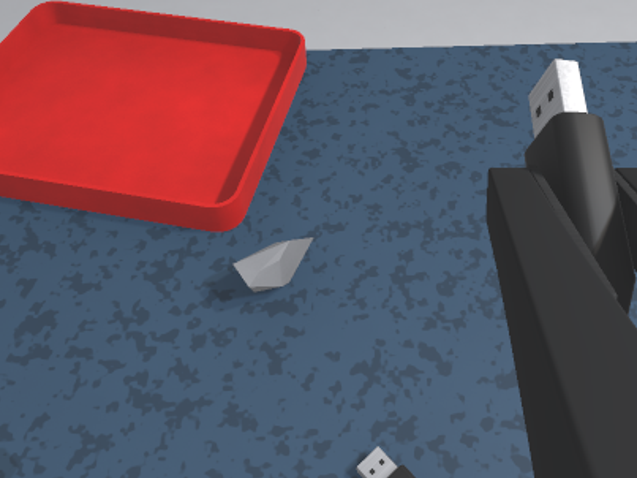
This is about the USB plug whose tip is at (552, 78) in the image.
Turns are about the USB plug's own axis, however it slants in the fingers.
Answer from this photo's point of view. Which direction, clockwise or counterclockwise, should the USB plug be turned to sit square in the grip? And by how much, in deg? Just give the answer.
Counterclockwise, 11 deg
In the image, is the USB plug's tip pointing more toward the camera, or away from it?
Away
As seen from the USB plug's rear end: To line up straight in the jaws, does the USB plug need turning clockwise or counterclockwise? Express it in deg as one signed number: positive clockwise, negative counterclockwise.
-11
